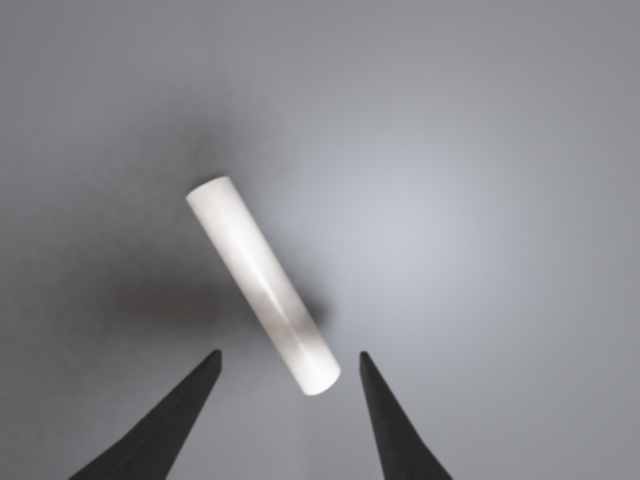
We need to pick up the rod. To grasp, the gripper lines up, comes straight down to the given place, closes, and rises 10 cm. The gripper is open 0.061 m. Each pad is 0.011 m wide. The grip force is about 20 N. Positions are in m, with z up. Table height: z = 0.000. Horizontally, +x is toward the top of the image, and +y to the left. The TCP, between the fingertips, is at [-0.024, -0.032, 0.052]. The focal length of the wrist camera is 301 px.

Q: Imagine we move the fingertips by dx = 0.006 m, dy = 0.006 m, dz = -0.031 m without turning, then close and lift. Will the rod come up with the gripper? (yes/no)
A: no
